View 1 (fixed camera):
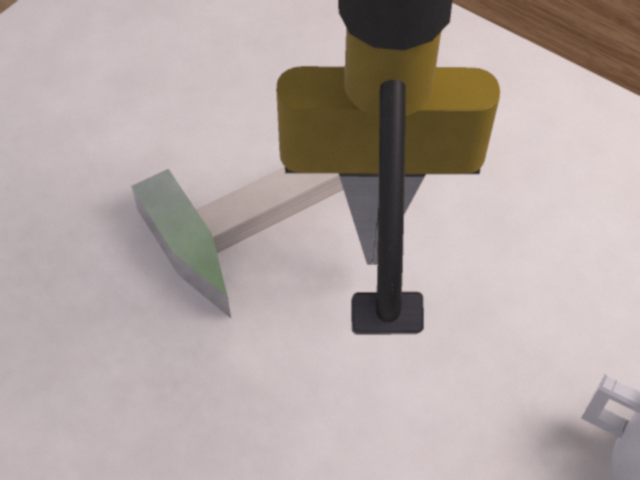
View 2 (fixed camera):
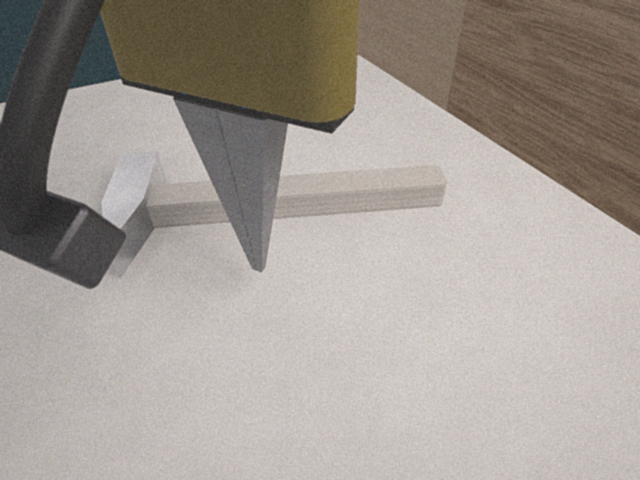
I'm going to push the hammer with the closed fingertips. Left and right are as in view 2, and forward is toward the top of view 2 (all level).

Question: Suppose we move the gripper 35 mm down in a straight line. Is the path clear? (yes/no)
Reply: no
